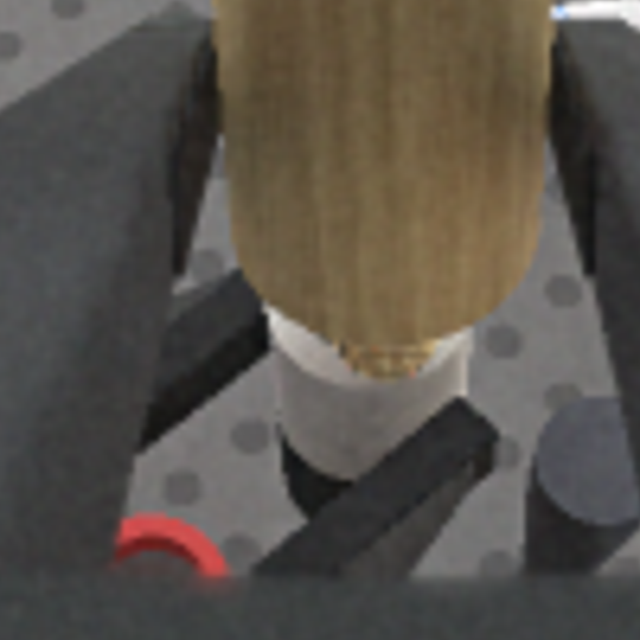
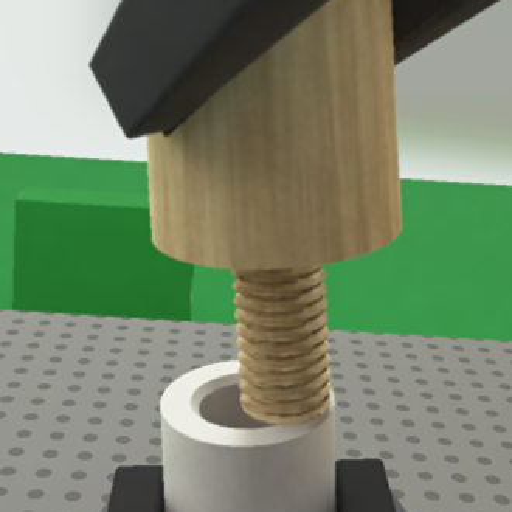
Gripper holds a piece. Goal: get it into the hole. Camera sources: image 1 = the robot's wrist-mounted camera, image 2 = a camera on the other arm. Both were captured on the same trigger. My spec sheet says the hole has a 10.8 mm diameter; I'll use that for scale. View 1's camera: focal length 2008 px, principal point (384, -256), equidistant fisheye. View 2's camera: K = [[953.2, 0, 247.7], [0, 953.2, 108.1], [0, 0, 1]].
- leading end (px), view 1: (385, 336)
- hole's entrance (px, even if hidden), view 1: (369, 298)
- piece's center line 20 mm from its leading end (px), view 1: (384, 213)
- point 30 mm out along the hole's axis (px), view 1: (367, 113)
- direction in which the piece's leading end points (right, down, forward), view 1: [0.00, 0.74, 0.67]
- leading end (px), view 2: (286, 403)
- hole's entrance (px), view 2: (247, 399)
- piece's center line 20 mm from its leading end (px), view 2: (276, 224)
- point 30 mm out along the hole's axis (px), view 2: (240, 132)
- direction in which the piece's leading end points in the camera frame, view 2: [0.06, 0.98, 0.17]
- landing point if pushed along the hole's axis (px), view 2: (286, 406)
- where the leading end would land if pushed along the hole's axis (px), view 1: (385, 338)

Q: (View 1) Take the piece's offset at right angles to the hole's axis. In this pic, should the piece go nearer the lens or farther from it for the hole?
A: Farther

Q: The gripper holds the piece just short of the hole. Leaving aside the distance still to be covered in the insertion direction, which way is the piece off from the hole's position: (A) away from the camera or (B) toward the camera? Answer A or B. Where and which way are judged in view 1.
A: B

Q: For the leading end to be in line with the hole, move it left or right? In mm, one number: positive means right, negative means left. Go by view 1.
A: -1

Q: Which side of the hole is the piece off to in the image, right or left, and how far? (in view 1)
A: Right, 1 mm

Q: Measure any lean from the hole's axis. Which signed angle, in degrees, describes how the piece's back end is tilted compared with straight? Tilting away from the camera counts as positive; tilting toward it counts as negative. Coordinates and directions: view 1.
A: +2.4°

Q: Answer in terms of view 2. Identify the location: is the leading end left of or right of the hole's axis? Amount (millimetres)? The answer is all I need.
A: 4 mm right

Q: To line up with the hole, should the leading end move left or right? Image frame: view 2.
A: left
